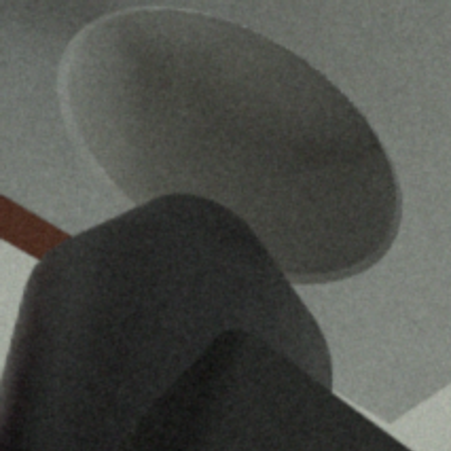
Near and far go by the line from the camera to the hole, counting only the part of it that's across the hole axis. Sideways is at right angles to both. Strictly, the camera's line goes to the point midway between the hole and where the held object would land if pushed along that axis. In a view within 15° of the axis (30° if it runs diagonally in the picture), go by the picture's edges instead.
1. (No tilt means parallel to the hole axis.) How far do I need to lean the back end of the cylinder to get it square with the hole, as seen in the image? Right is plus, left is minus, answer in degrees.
-4°
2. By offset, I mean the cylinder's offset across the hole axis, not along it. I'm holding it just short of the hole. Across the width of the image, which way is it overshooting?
To the left.
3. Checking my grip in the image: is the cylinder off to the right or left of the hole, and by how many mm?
Left, 1 mm
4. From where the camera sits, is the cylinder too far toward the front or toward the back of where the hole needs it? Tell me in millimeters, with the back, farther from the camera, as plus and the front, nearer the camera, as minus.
-1 mm
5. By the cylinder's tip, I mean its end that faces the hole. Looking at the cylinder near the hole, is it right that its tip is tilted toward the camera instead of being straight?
No
